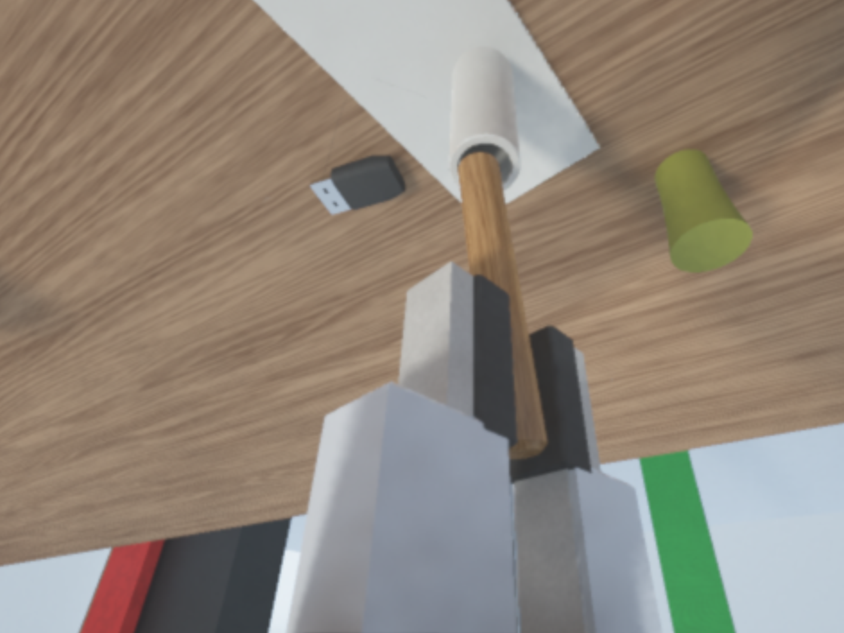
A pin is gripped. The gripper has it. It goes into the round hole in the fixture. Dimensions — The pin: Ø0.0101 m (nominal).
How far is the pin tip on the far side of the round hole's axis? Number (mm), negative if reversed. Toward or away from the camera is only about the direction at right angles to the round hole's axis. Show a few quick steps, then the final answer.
Leading end at (478, 165), round hole at (484, 168)
Gap along the axis ≈ 0.7 mm
Pushed straight in, it lands at (478, 163)
Its miss has a component of 4.4 px nearer to the camera
Scale that way ≈ 3.52 px/mm
Offset = 4.4 / 3.52 = 1.2 mm
=> -1.2
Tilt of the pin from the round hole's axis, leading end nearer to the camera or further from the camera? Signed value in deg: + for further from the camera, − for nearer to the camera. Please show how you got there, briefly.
Leading end at (478, 165)
50 mm back along its center line: (504, 351)
If it were straight, that would be at (480, 338)
The difference has a component of 16.0 px further from the camera
At about 2.82 px/mm, that's 16.0 / 2.82 = 5.7 mm
Its back end leans asin(5.7 / 50) = 7° that way, so its leading end points nearer to the camera
=> -7
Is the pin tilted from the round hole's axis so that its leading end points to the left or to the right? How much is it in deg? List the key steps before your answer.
Leading end at (478, 165)
50 mm back along its center line: (504, 351)
If it were straight, that would be at (480, 338)
The difference has a component of 25.0 px to the right
At about 5.28 px/mm, that's 25.0 / 5.28 = 4.7 mm
Its back end leans asin(4.7 / 50) = 5° that way, so its leading end points to the left
=> 5° left
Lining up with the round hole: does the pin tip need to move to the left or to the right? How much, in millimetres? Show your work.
Leading end at (478, 165), round hole at (484, 168)
Gap along the axis ≈ 0.7 mm
Pushed straight in, it lands at (478, 163)
Its miss has a component of 6.8 px to the left
Scale that way ≈ 4.09 px/mm
Offset = 6.8 / 4.09 = 1.7 mm
=> 1.7 mm right
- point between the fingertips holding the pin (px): (503, 323)
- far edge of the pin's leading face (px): (478, 177)
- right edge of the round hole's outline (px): (511, 167)
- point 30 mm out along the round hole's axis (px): (487, 259)
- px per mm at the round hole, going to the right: 4.1
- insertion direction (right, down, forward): [0.00, -0.84, 0.54]
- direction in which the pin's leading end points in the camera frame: [-0.10, -0.89, 0.44]
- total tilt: 8°
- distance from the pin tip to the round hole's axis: 2.1 mm
